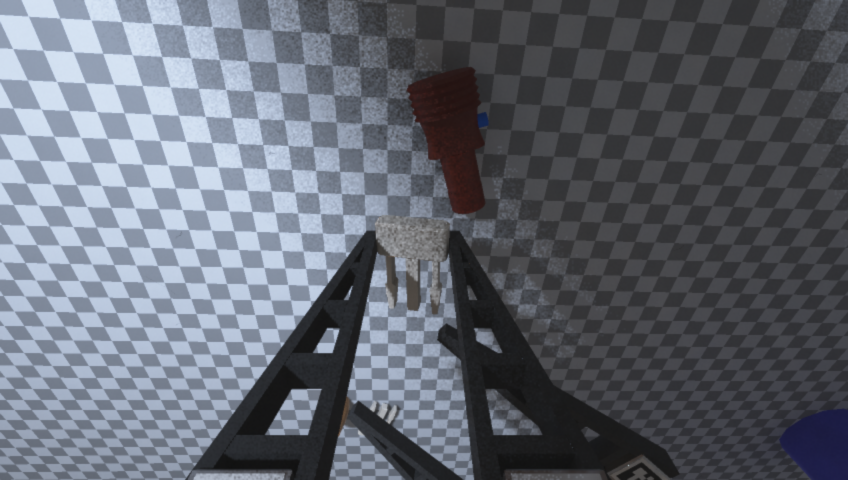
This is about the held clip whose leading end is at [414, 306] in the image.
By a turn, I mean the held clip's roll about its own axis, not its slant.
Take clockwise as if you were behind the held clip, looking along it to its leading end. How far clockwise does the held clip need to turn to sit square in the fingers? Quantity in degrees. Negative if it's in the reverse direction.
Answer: -11
